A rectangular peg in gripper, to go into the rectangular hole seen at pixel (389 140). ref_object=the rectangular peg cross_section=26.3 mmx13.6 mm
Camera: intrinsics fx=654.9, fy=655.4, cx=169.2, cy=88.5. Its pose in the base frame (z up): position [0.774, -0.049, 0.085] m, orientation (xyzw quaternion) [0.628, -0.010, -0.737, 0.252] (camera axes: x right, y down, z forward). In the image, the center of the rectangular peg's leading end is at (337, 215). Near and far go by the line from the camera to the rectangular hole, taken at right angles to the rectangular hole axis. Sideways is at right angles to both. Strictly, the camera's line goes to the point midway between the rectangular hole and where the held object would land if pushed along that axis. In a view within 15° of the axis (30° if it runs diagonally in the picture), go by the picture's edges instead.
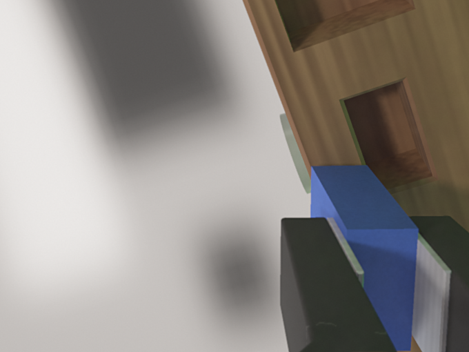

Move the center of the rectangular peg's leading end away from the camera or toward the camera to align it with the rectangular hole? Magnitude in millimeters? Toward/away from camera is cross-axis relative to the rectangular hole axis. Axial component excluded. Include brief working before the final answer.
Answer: Leading end at (337, 215), rectangular hole at (389, 140)
Gap along the axis ≈ 4.2 mm
Pushed straight in, it lands at (335, 206)
Its miss has a component of 45.4 px away from the camera
Scale that way ≈ 3.54 px/mm
Offset = 45.4 / 3.54 = 12.8 mm
Final answer: Toward, 12.8 mm
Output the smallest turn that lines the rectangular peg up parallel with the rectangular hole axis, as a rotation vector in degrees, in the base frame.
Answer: [0, -6, -6]
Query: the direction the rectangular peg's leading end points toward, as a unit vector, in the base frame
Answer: [-0.99, -0.11, 0.11]
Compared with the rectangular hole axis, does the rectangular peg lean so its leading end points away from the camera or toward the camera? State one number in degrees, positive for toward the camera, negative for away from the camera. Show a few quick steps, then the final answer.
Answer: If it were straight, the rectangular peg would be seen about 32° from end-on
It's seen about 27° from end-on
Its back end leans 32 - 27 = 5° toward the camera, so its leading end points away from the camera
Final answer: -5
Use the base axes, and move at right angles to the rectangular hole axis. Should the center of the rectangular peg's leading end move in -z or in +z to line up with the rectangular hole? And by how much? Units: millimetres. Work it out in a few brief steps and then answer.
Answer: Move right ≈ 18.4 mm, along [0.00, 0.03, -1.00]
Move away from the camera ≈ -12.8 mm, along [0.01, -1.00, -0.03]
z: 18.4 × -1.0 + -12.8 × -0.03 = -18.0 mm
Final answer: -z, 18.0 mm
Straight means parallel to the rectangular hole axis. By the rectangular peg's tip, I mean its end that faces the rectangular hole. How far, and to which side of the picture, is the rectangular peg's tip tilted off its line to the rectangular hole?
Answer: 7° to the left
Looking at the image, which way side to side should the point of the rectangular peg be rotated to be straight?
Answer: Right
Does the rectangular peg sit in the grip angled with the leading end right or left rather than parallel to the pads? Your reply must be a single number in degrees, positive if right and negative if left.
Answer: 0
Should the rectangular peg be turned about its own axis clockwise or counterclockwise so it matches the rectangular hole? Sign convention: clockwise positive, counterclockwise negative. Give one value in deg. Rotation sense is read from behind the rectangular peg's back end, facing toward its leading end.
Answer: -21
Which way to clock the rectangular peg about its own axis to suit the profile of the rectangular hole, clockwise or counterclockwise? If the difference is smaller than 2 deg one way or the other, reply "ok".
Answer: Counterclockwise
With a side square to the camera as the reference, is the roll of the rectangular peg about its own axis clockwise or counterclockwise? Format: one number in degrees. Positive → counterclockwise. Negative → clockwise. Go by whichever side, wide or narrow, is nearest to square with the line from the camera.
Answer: -28
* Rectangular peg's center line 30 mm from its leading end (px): (370, 274)
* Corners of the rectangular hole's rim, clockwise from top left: (344, 101), (403, 82), (433, 177), (376, 195)
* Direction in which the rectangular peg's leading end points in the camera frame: [0.02, -0.22, 0.98]
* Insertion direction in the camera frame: [0.09, -0.35, 0.93]
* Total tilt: 9 deg
